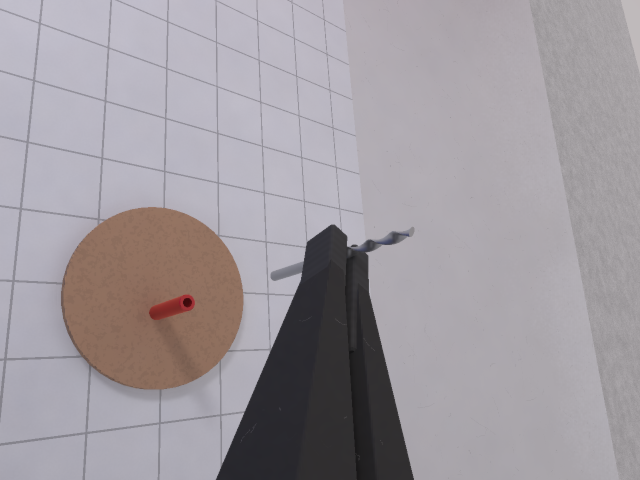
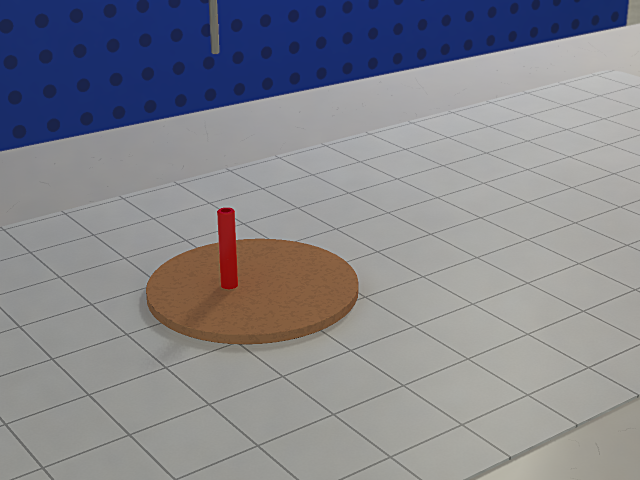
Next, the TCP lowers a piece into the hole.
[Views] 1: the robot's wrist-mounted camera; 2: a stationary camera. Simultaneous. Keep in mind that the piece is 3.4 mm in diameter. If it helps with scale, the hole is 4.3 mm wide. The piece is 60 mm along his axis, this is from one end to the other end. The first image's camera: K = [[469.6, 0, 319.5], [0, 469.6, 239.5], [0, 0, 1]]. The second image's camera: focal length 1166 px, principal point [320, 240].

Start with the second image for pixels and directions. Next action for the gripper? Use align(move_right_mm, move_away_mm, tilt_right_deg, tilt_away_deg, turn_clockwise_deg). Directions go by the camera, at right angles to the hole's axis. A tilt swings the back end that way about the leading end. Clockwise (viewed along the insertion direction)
align(1.1, -0.1, 0, 0, 0)
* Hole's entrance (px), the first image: [187, 302]
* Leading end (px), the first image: [273, 276]
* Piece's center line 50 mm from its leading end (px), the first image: [383, 241]
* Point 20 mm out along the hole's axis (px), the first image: [208, 295]
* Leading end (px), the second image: [215, 53]
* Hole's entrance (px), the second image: [225, 210]
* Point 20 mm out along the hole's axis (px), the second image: [223, 166]
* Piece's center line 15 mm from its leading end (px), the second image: [213, 16]
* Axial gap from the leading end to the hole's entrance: 68.7 mm
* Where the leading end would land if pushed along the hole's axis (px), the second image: [223, 210]
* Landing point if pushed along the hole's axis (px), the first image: [186, 304]

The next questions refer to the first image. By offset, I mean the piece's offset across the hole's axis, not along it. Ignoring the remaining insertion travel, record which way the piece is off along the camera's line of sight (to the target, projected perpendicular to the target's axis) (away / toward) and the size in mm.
Toward, 0.9 mm

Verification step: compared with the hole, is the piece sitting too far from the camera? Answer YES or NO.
NO
